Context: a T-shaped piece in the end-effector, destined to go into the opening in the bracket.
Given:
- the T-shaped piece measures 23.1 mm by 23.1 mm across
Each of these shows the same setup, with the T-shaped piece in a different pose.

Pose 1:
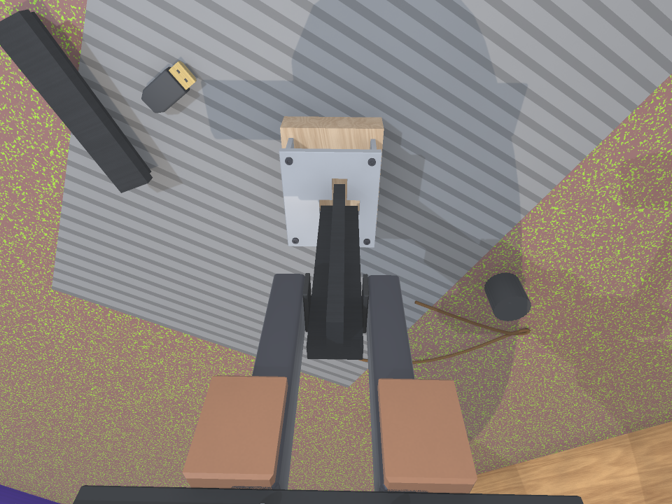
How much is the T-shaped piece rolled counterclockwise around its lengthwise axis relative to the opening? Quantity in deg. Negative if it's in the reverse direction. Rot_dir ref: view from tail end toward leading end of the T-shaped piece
0

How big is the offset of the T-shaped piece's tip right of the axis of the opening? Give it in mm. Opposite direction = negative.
0

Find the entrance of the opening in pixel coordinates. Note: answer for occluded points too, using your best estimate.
[339, 197]

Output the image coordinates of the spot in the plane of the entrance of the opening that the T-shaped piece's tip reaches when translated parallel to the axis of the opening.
[339, 197]

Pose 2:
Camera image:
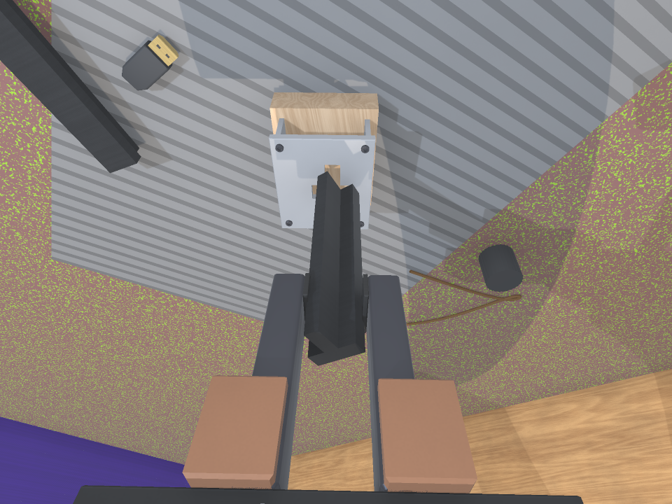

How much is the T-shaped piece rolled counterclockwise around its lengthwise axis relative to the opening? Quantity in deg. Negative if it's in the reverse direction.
31

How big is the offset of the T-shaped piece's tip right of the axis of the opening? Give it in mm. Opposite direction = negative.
0

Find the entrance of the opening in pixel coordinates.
[332, 182]

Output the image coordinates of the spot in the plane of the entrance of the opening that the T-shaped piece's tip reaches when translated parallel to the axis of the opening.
[333, 181]
